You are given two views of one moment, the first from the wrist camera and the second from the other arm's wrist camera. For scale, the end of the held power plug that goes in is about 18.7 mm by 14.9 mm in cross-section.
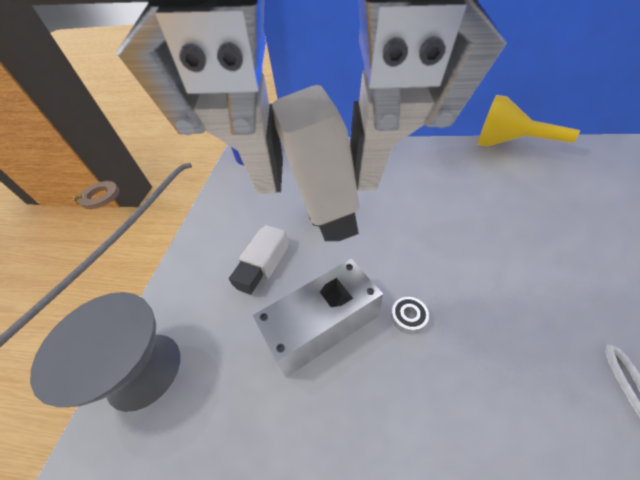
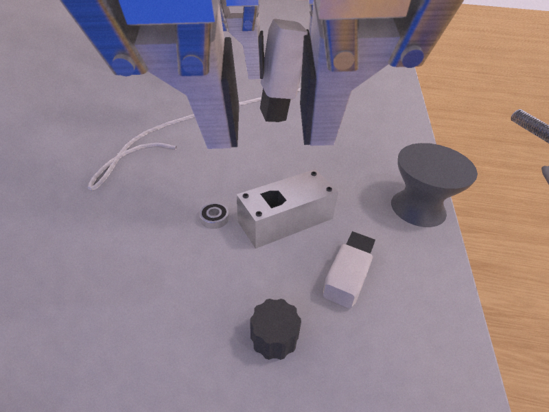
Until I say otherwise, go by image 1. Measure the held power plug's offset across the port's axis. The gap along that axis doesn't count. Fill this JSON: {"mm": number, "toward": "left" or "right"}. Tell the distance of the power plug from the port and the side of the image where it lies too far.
{"mm": 3.3, "toward": "right"}
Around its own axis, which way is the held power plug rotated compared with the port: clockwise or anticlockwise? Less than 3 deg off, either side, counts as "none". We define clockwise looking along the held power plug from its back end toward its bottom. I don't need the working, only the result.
Clockwise
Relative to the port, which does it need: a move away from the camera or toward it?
away
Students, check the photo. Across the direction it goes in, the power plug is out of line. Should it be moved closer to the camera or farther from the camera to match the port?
Farther
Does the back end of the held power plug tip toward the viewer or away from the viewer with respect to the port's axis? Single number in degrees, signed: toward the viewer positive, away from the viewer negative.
+4
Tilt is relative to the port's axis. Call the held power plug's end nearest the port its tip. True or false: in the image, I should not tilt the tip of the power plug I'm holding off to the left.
False
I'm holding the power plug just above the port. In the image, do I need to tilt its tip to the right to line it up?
No
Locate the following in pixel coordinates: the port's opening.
(335, 293)
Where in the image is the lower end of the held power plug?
(336, 225)
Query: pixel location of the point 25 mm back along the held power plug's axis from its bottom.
(324, 184)
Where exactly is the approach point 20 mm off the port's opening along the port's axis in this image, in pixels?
(333, 276)
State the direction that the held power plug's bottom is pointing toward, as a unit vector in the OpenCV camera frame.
[0.21, 0.58, 0.79]
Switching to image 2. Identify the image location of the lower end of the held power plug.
(273, 115)
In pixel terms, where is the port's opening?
(274, 198)
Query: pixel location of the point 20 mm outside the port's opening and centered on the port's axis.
(275, 178)
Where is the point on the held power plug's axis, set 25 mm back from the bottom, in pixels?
(280, 79)
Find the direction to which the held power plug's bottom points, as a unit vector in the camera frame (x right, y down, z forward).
[-0.17, 0.76, 0.63]
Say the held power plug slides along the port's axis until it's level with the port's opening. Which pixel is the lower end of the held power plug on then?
(270, 193)
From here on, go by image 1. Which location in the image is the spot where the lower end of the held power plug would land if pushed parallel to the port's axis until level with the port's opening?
(340, 300)
